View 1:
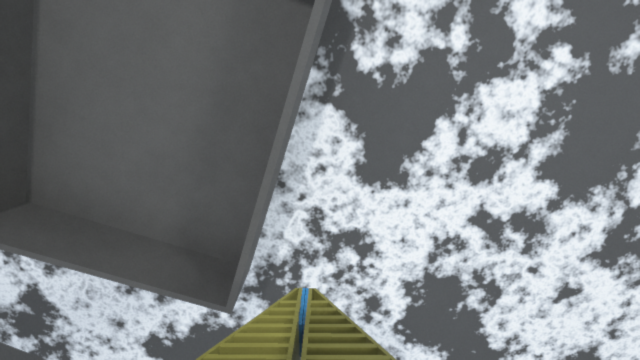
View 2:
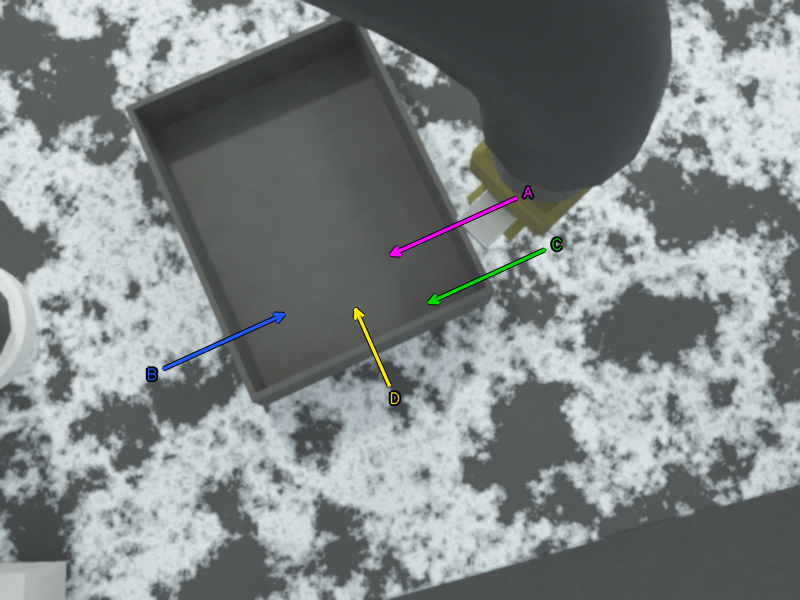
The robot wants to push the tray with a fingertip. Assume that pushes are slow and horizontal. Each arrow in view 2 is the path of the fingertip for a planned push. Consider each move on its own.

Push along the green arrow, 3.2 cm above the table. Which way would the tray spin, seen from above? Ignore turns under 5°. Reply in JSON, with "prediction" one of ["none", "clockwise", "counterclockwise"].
{"prediction": "clockwise"}

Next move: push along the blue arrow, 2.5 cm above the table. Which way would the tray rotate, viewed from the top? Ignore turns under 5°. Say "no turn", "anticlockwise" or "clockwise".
anticlockwise
